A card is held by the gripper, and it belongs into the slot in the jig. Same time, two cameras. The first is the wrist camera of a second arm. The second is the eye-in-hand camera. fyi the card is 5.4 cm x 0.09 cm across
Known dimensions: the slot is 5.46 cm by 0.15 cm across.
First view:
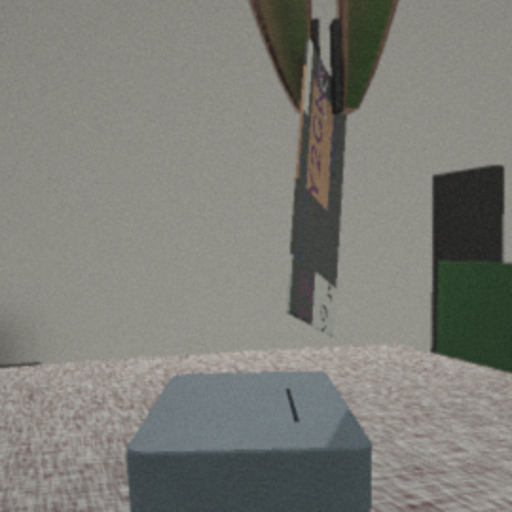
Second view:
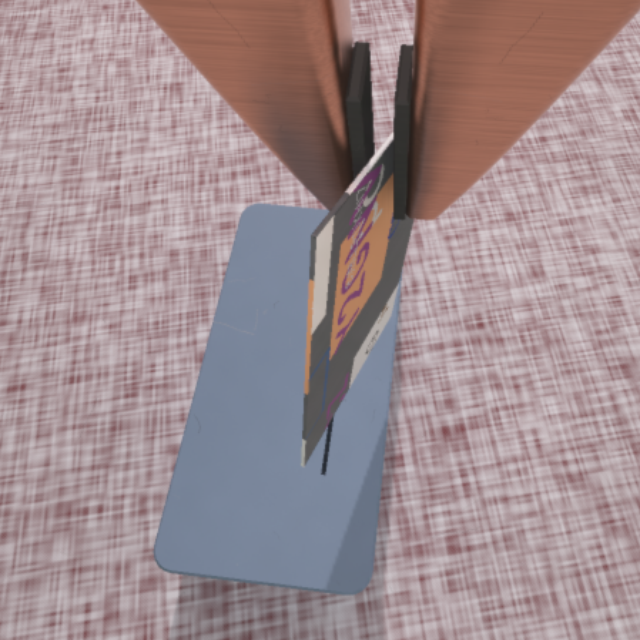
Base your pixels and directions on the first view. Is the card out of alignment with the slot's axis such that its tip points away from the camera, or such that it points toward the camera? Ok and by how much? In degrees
Toward, 12°
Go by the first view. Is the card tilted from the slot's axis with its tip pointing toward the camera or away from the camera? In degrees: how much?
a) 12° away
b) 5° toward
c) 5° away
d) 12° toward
d
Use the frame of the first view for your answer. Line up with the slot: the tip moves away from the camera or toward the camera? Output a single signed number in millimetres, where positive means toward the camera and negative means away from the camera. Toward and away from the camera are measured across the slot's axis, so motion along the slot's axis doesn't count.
-5.1
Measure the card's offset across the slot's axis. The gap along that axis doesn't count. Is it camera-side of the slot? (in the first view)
Yes.
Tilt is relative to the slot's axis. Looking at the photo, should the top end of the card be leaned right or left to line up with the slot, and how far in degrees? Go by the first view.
Left, 4°
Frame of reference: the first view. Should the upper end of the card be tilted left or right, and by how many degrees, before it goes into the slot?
Left, 4 degrees
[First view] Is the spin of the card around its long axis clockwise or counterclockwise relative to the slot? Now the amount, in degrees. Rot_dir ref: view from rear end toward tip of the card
Clockwise, 20°
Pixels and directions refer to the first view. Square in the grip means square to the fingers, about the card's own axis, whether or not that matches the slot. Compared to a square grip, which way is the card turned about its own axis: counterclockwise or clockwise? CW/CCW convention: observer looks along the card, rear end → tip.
Clockwise
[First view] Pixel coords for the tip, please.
[312, 326]
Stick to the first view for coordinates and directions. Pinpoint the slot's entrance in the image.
[291, 403]
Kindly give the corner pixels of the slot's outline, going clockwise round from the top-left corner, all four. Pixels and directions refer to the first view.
[285, 389], [289, 389], [299, 421], [294, 421]
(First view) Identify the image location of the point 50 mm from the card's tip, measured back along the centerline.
[322, 173]
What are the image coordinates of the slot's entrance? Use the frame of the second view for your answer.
[335, 388]
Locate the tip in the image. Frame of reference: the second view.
[350, 383]
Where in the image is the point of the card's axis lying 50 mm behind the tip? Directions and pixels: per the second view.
[369, 271]
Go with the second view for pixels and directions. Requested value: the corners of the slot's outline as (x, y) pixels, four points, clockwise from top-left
[344, 314], [348, 314], [326, 472], [321, 471]
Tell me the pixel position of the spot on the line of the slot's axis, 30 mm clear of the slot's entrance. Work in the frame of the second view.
[330, 357]
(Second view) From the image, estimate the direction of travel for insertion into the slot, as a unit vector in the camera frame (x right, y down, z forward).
[-0.01, 0.47, 0.88]
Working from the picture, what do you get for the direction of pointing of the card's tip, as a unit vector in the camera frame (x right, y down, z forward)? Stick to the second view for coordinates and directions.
[-0.12, 0.63, 0.77]
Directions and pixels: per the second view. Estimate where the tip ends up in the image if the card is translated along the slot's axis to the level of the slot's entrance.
[352, 407]
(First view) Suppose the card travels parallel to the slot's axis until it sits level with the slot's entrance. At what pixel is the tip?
[312, 406]
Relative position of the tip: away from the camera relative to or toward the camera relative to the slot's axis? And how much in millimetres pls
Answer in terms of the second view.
Toward, 7.0 mm
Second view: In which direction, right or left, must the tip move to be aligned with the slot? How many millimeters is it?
Left, 4.6 mm
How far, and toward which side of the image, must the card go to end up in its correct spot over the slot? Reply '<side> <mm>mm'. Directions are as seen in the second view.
left 4.6mm
